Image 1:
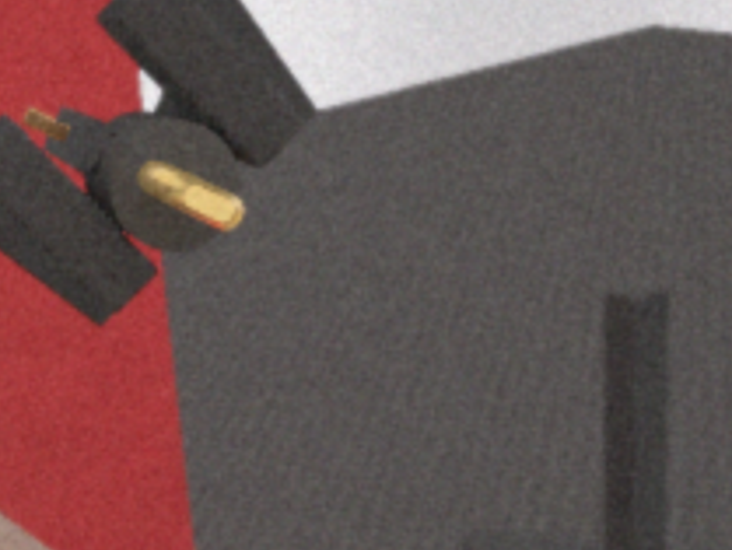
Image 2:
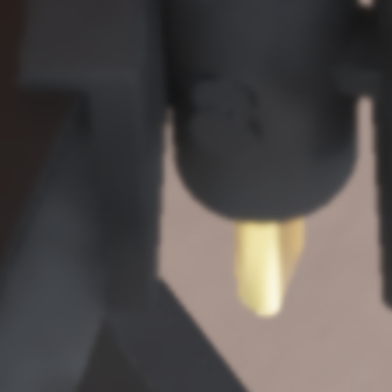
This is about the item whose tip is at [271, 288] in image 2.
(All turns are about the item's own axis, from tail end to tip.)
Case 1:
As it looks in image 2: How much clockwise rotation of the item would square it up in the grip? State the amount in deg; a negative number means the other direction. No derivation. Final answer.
-20
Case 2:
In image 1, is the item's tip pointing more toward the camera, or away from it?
Toward
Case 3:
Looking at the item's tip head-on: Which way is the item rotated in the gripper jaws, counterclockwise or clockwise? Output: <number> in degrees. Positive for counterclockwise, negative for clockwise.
20
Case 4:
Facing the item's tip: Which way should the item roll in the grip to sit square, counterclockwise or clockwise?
Clockwise
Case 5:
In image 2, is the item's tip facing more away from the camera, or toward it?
Away
